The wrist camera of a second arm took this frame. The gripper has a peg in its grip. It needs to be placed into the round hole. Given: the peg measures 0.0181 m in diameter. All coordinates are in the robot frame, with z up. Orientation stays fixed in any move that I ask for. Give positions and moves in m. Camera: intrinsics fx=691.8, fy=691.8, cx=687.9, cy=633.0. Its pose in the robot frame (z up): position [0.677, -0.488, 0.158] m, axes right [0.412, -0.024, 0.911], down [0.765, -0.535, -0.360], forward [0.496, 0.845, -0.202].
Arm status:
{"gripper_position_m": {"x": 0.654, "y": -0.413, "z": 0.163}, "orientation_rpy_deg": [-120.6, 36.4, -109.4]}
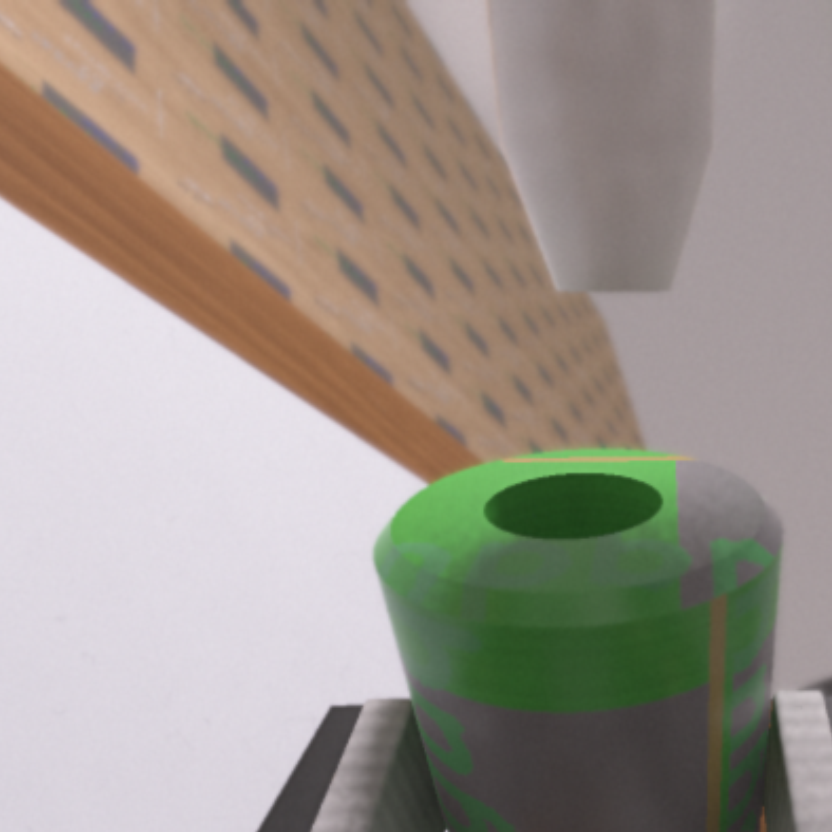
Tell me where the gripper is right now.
{"x": 0.654, "y": -0.413, "z": 0.163}
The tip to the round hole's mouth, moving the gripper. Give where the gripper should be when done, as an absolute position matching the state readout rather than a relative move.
{"x": 0.671, "y": -0.413, "z": 0.149}
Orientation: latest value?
[-120.6, 36.4, -109.4]
